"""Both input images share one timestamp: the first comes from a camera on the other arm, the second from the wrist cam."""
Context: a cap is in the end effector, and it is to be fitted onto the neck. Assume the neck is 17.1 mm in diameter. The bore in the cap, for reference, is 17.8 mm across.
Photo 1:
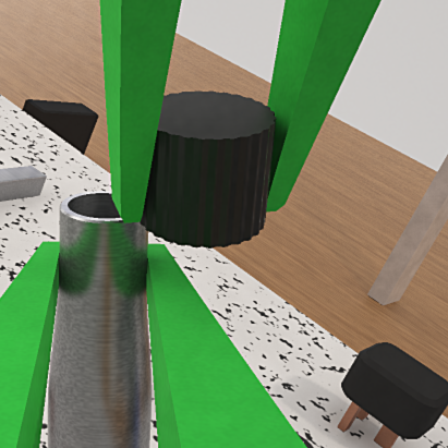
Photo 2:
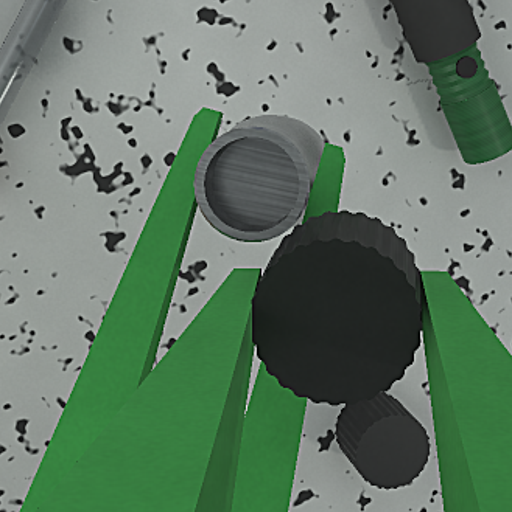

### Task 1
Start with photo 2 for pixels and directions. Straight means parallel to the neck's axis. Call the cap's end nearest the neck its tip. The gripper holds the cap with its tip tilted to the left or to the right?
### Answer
The tip is tilted to the right.

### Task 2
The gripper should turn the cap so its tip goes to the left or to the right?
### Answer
So the tip goes to the left.

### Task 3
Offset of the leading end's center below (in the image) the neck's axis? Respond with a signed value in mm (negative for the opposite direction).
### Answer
14.5

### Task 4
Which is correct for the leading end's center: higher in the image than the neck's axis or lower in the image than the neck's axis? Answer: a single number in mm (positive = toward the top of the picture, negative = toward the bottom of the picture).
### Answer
-14.5

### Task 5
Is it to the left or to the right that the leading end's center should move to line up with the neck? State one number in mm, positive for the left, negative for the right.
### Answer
13.5

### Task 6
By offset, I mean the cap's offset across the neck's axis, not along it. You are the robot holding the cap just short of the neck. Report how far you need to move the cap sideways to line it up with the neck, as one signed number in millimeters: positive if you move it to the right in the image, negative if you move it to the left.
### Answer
-13.5 mm

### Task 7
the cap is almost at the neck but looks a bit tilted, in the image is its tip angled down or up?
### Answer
its tip is angled up.

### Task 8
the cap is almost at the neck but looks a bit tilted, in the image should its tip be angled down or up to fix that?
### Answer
its tip should be angled down.
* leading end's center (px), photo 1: (200, 216)
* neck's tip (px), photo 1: (104, 205)
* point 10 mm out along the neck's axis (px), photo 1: (105, 154)
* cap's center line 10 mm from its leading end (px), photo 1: (204, 164)
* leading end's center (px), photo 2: (343, 285)
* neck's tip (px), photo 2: (251, 184)
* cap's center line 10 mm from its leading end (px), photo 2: (339, 304)
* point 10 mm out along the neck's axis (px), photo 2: (245, 188)
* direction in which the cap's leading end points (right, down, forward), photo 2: [0.11, -0.16, 0.98]
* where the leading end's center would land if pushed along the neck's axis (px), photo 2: (343, 283)
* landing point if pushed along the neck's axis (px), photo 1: (199, 227)
